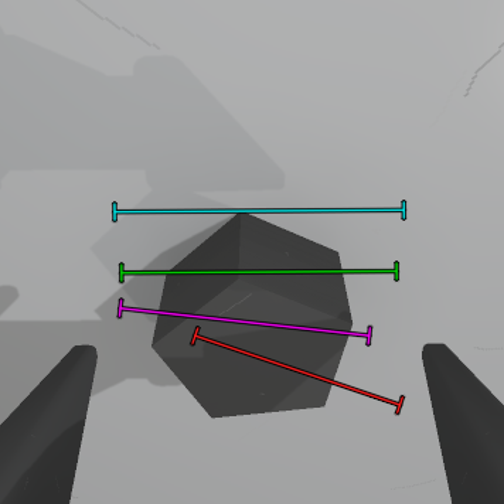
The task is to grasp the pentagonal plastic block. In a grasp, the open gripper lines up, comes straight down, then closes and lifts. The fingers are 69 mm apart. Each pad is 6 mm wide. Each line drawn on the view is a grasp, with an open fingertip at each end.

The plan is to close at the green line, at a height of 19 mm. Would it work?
No
